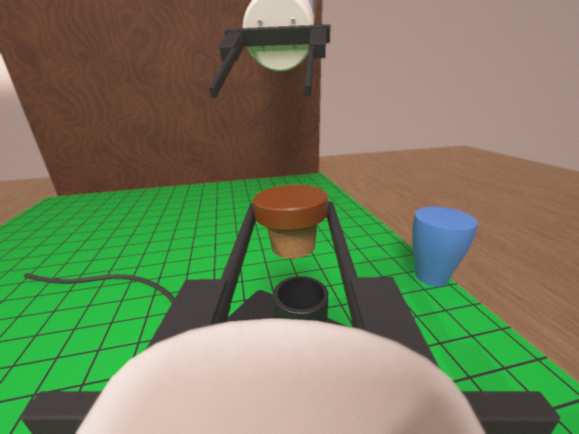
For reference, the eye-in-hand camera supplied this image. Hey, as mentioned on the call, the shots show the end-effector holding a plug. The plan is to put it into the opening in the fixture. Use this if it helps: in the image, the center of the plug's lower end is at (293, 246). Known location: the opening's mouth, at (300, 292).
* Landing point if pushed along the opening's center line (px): (294, 292)
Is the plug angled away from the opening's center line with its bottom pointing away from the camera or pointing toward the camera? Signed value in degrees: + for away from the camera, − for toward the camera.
-2
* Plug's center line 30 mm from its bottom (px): (290, 201)
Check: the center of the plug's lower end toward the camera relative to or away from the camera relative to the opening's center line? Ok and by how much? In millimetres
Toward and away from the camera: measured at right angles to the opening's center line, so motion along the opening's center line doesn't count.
Toward, 0.1 mm
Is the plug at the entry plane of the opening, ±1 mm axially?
No
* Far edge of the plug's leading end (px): (293, 236)
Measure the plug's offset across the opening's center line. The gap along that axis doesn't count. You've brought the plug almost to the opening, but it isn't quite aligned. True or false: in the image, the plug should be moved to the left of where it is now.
False
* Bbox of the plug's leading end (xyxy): [272, 236, 315, 258]
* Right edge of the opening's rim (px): (323, 292)
